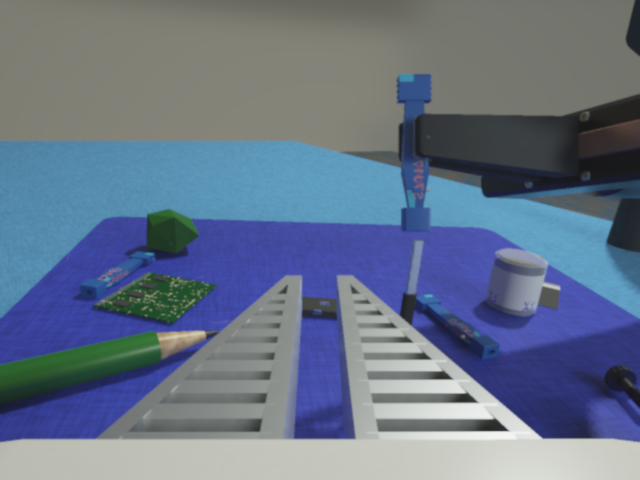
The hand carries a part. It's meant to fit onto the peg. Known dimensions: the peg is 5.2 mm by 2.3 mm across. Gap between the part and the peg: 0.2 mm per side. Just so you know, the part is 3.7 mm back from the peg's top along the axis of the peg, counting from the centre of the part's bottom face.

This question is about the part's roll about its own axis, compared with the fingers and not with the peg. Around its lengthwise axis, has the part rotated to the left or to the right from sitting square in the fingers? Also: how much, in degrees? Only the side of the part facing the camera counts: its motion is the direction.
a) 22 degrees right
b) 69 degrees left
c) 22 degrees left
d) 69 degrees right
c

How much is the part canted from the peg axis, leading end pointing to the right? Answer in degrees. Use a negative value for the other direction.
9

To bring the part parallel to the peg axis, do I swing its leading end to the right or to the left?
Left

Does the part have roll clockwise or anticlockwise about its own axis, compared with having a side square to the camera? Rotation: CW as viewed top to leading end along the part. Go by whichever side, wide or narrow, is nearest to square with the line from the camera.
Anticlockwise
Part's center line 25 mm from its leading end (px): [414, 176]
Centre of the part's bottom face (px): [415, 231]
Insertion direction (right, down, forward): [-0.08, 0.94, 0.32]
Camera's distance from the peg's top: 20.9 cm
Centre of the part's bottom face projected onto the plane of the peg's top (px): [414, 238]
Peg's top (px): [418, 240]

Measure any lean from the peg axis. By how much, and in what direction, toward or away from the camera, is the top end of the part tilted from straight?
17° away from the camera

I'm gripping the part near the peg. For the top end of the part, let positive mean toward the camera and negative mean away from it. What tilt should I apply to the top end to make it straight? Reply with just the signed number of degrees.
17
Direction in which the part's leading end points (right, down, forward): [0.01, 1.00, 0.00]
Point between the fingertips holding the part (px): [408, 138]
